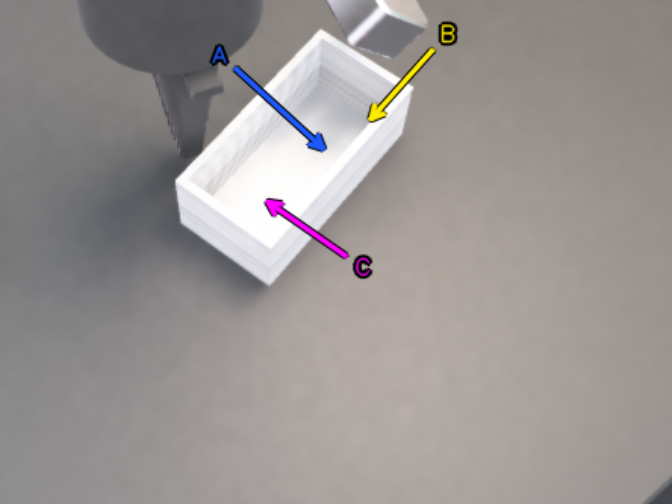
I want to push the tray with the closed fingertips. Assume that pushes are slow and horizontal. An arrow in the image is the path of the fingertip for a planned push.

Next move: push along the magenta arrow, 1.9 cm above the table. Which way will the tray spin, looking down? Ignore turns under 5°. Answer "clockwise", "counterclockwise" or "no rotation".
clockwise
